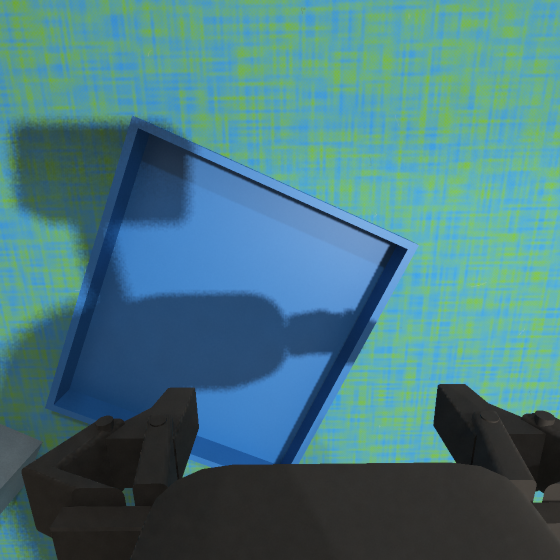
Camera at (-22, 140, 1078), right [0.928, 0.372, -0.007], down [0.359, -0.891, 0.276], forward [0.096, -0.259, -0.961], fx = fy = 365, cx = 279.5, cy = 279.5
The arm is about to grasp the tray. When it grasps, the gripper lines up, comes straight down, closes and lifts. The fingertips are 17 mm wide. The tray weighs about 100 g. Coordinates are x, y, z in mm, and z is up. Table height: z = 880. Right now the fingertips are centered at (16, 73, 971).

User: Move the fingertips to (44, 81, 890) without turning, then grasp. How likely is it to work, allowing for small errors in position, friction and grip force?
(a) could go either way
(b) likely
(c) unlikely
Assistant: b

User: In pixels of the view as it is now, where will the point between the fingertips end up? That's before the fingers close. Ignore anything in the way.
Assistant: (353, 323)

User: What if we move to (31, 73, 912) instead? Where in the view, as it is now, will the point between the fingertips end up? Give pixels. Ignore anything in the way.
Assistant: (332, 345)

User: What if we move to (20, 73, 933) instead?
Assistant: (314, 357)

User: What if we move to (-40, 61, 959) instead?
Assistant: (156, 363)

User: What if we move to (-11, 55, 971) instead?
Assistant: (221, 423)

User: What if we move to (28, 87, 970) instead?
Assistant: (364, 384)

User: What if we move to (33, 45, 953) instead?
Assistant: (321, 448)

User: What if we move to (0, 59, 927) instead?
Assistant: (263, 363)
